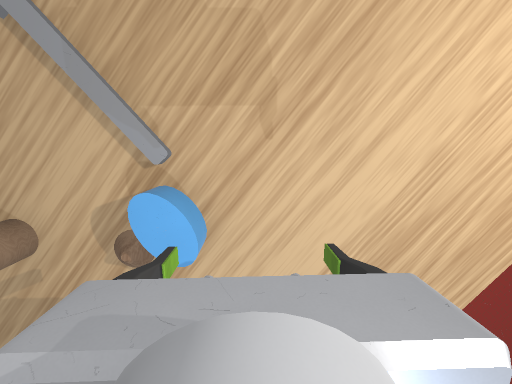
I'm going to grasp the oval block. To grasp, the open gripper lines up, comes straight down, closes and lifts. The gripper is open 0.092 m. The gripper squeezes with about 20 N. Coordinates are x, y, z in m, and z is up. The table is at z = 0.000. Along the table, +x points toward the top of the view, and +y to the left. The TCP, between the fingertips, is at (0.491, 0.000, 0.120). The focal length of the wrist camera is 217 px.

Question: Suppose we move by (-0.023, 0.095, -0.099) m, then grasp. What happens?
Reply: It's held firmly, and lifts cleanly.

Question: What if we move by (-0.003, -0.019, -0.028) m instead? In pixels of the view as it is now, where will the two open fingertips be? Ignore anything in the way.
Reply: (215, 240) and (336, 238)

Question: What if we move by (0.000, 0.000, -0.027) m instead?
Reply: (190, 238) and (312, 235)
